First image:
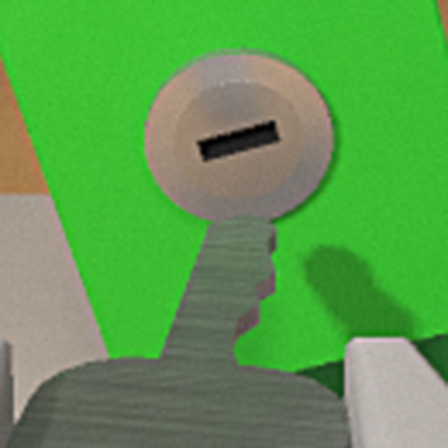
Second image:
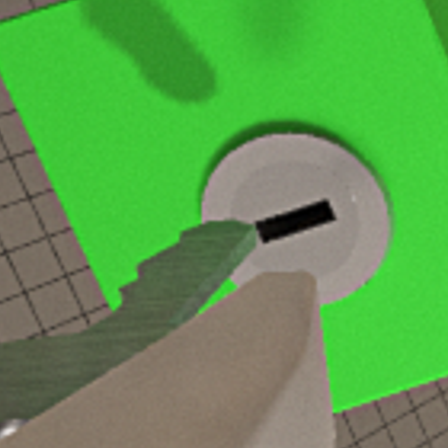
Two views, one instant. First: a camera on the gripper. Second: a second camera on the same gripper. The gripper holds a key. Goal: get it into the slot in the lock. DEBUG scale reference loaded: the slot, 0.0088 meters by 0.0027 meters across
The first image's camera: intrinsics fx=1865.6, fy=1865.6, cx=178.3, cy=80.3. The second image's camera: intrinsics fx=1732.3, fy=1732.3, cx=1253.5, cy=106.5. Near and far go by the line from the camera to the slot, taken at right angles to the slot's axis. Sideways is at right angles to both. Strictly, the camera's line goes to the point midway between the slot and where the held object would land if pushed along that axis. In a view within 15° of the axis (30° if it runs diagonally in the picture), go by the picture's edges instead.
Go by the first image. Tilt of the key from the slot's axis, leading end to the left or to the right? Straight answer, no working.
right
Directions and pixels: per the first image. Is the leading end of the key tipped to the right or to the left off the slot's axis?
right
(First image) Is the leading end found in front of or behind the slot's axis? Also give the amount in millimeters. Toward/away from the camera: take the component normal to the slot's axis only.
behind, 3 mm
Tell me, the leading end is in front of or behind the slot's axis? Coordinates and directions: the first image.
behind
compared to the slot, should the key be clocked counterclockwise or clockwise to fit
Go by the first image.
counterclockwise
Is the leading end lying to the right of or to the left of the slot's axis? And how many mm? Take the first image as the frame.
right, 1 mm
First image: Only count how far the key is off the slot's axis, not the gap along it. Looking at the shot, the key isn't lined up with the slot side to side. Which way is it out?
Right
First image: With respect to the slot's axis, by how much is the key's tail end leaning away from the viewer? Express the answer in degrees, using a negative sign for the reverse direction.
-6
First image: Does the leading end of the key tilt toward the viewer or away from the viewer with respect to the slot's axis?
away
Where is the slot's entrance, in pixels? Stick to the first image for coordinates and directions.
[238, 141]
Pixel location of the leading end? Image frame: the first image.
[252, 224]
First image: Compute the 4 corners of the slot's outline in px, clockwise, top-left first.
[196, 140], [274, 119], [281, 141], [203, 162]
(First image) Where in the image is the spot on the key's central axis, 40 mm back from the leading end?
[191, 415]
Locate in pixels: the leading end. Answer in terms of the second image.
[222, 229]
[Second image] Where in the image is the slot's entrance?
[295, 221]
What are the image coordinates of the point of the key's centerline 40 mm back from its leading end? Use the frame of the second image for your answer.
[81, 375]
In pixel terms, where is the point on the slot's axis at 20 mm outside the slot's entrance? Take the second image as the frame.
[208, 267]
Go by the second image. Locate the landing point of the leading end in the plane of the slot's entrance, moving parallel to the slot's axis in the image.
[284, 198]
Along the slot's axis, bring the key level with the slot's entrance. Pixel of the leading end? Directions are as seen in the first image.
[247, 163]
